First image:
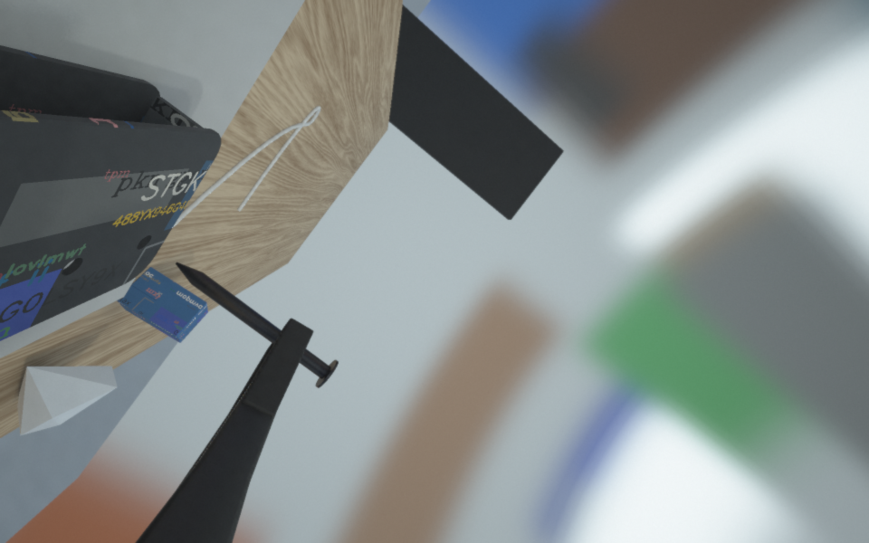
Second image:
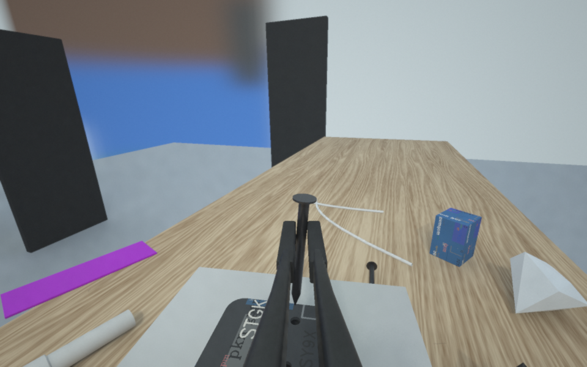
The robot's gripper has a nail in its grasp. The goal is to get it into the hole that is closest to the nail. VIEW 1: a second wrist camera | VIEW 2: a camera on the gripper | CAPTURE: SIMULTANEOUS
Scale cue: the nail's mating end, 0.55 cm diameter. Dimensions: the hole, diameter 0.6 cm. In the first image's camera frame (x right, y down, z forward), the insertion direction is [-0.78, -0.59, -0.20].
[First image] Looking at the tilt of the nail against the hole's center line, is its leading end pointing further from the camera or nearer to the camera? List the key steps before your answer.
If it were straight, the nail would be seen about 75° from end-on
It's seen about 78° from end-on
Its back end leans 78 - 75 = 3° further from the camera, so its leading end points nearer to the camera
=> nearer
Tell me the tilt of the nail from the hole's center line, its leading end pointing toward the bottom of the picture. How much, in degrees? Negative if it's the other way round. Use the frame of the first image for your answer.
-3
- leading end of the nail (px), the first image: (176, 262)
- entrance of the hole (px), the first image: (144, 242)
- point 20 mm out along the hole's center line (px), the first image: (197, 277)
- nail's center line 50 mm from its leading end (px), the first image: (294, 349)
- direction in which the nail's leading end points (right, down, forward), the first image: [-0.73, -0.64, -0.24]
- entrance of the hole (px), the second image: (295, 320)
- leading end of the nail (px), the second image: (295, 304)
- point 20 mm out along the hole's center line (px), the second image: (294, 292)
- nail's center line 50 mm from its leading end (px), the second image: (302, 226)
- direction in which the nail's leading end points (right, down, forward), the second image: [-0.07, 0.95, 0.31]
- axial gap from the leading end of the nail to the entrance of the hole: 11.7 mm
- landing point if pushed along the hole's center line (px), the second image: (295, 320)
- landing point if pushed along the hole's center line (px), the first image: (144, 242)
